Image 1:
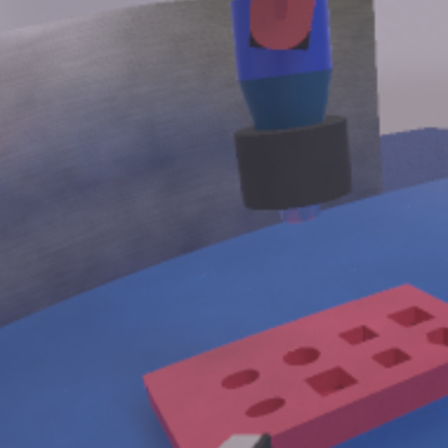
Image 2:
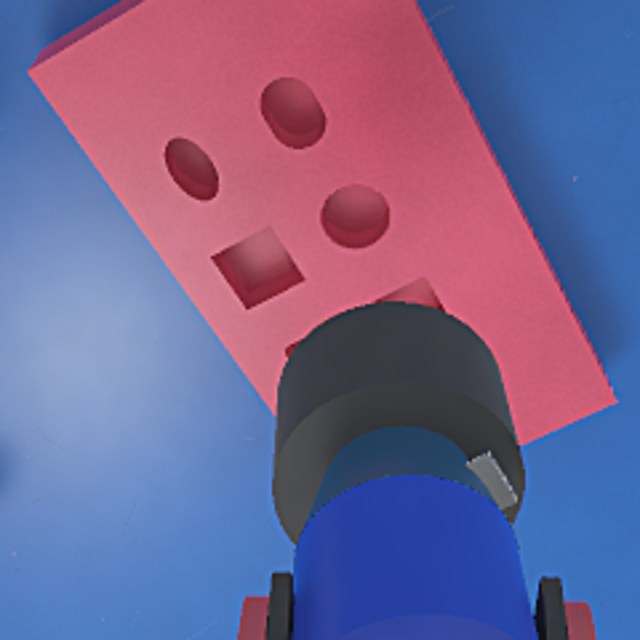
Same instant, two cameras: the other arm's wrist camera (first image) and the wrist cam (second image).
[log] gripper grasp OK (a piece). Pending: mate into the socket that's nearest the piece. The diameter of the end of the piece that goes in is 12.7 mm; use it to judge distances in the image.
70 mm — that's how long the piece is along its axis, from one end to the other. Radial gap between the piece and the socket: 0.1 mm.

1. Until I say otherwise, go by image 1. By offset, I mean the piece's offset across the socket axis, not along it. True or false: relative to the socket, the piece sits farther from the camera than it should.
True

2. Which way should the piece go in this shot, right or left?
It should go left.

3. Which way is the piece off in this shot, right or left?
It's off to the right.
